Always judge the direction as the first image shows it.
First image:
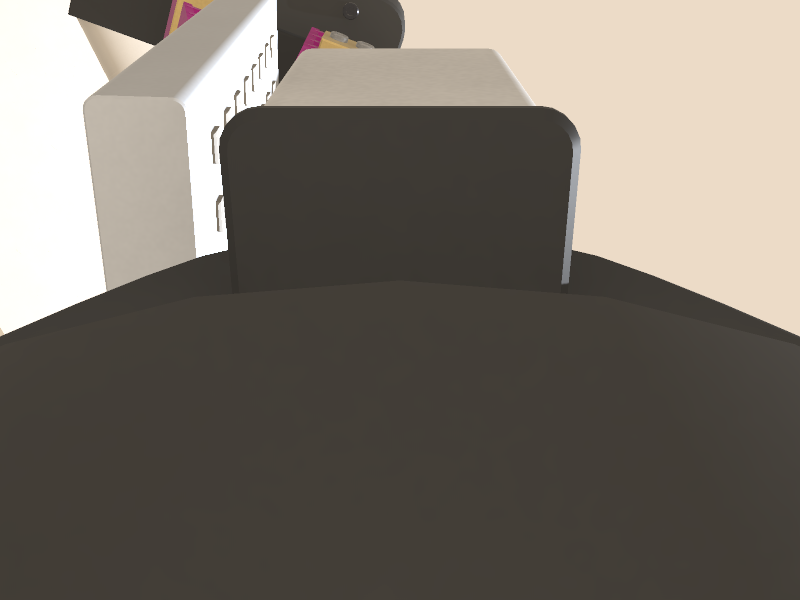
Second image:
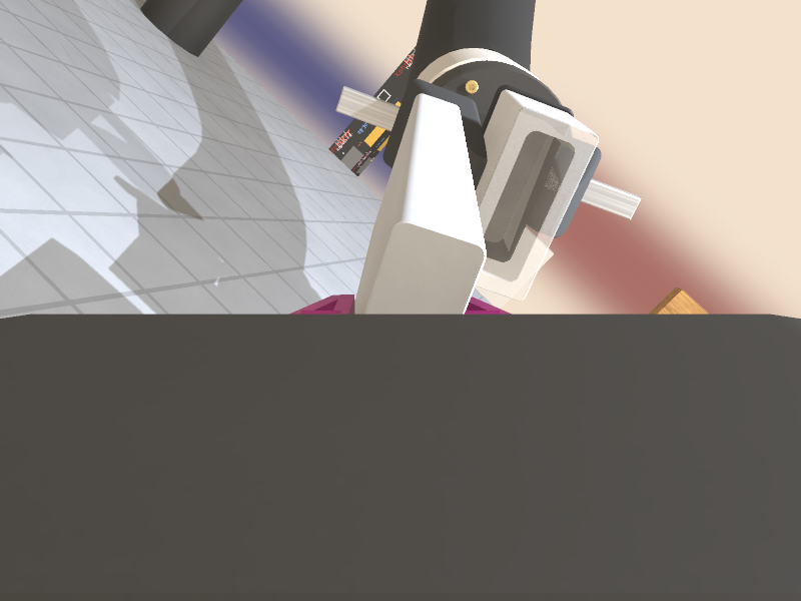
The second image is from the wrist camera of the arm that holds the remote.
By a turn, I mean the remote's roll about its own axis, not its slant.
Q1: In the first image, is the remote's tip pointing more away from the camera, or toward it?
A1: toward
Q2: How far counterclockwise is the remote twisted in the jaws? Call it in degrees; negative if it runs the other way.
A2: +18
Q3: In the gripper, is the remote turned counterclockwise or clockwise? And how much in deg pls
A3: counterclockwise, 18°
